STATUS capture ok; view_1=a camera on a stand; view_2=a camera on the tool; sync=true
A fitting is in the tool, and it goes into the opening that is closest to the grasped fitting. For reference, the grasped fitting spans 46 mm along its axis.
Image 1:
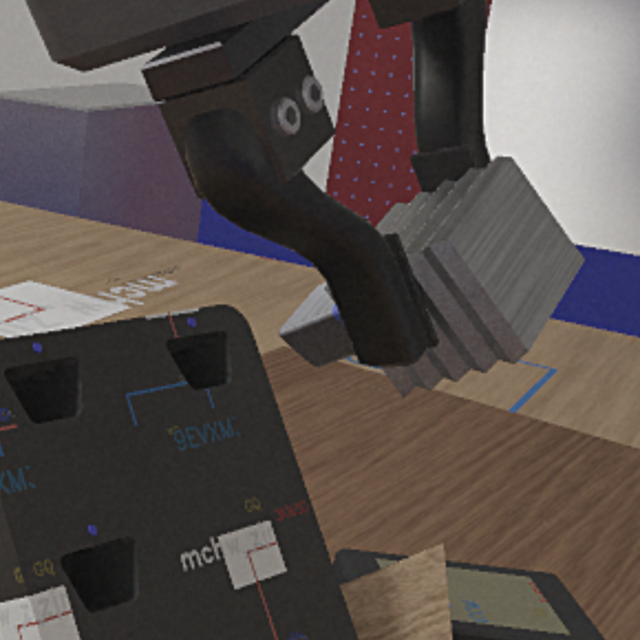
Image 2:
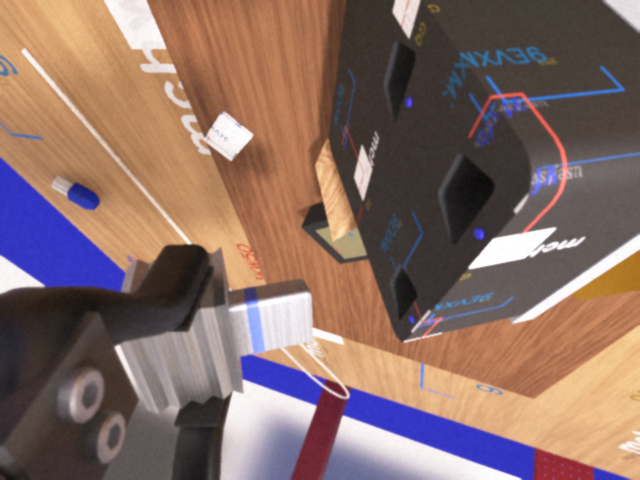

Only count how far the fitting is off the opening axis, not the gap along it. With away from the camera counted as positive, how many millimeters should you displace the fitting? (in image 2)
-3.6 mm
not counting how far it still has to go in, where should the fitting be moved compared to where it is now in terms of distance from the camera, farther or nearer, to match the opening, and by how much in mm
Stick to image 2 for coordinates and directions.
nearer, 3.6 mm
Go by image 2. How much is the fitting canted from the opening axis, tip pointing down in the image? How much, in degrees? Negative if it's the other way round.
0
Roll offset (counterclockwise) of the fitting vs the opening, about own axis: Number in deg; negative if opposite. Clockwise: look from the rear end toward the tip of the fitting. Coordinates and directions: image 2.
26
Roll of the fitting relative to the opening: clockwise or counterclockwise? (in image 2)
counterclockwise
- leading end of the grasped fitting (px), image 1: (313, 331)
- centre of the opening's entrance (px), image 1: (204, 360)
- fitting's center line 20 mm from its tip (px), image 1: (395, 298)
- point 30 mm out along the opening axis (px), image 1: (311, 316)
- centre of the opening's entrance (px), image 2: (401, 290)
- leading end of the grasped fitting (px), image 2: (307, 305)
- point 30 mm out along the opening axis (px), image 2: (299, 311)
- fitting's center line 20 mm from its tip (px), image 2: (236, 319)
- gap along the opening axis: 26.9 mm
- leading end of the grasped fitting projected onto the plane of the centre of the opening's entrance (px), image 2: (396, 287)
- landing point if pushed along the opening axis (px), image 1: (217, 369)
